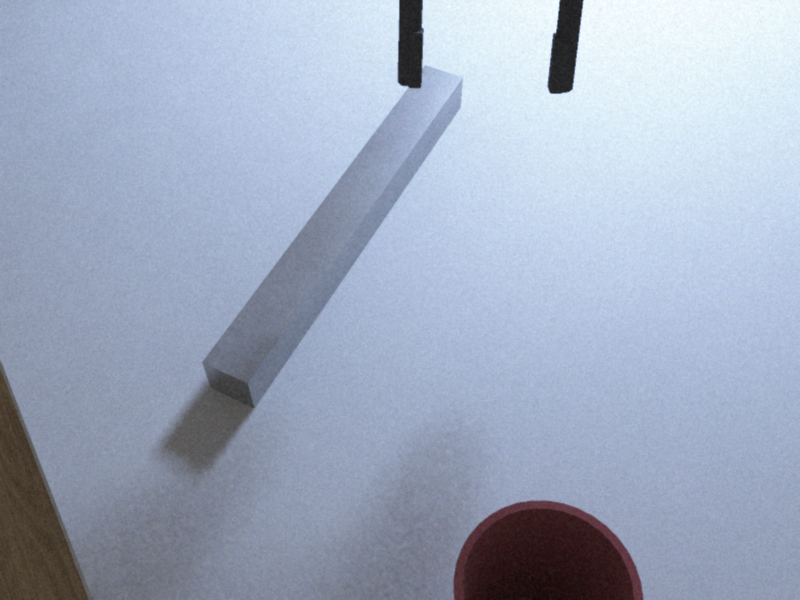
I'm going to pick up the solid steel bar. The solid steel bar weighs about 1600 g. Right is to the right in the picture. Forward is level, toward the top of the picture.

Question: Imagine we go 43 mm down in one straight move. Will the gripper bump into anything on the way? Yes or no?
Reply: No
